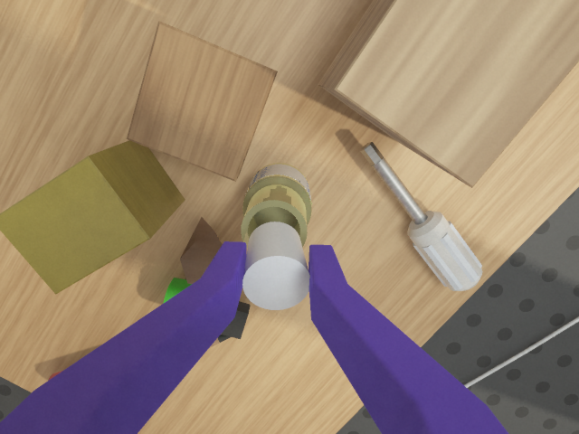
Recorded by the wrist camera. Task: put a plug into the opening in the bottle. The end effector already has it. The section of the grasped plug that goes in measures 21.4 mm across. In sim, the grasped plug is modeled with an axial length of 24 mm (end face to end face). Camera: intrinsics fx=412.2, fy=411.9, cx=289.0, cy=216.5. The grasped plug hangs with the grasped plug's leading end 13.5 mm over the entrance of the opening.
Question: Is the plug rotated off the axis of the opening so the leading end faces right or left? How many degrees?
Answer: 6 degrees left

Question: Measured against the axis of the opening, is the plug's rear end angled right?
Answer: yes

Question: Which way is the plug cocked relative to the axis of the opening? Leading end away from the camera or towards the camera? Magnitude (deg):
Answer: 10 degrees towards

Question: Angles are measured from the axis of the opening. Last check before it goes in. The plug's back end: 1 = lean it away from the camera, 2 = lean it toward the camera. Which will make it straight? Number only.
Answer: 2

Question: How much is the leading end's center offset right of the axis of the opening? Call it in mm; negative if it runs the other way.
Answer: 0.9

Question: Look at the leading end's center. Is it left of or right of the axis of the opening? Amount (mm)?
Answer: 0.9 mm right

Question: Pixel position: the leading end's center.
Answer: (274, 244)

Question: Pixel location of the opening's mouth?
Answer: (274, 231)

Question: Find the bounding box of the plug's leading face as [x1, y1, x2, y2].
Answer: [248, 221, 300, 265]

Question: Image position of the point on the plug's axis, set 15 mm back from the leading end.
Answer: (276, 267)

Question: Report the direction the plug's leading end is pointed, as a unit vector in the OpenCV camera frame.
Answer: [-0.06, -0.49, 0.87]

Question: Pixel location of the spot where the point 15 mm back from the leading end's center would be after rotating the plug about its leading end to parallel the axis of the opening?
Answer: (272, 260)

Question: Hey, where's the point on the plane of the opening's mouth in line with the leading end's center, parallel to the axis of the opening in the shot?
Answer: (276, 231)
